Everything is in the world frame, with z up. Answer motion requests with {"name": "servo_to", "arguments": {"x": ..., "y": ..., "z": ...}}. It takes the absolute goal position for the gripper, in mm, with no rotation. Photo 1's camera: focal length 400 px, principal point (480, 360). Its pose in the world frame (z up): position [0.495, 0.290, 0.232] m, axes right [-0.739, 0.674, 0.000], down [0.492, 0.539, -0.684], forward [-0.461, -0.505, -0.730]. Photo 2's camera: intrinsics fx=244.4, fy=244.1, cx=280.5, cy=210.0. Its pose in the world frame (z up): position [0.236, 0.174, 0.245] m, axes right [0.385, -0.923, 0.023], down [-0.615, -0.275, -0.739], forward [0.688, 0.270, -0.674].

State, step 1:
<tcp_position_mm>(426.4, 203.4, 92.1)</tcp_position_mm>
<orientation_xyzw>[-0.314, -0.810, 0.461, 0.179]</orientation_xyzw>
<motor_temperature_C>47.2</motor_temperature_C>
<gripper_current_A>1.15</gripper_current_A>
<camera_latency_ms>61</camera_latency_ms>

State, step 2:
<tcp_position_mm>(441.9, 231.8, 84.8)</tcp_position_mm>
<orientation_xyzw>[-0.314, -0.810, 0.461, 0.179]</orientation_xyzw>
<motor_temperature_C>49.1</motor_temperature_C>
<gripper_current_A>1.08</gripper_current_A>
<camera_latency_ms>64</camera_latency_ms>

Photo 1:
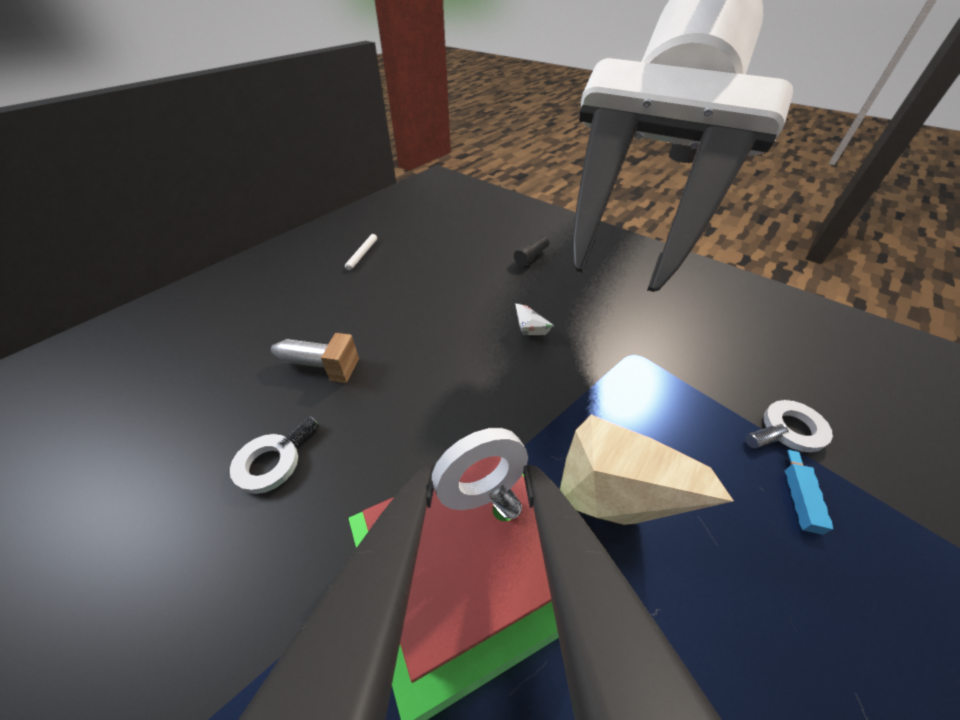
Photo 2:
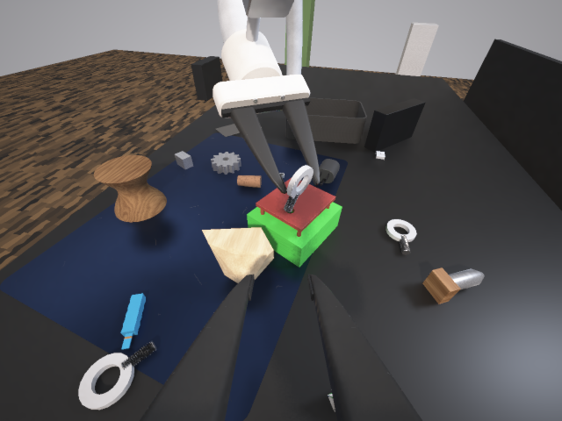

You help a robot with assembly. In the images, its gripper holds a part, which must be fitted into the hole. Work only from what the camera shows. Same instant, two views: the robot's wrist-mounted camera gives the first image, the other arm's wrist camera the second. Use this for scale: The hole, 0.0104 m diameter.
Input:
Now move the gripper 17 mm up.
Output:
{"name": "servo_to", "arguments": {"x": 441.9, "y": 231.8, "z": 101.8}}
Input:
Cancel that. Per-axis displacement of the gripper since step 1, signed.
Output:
(15.5, 28.4, -7.3)
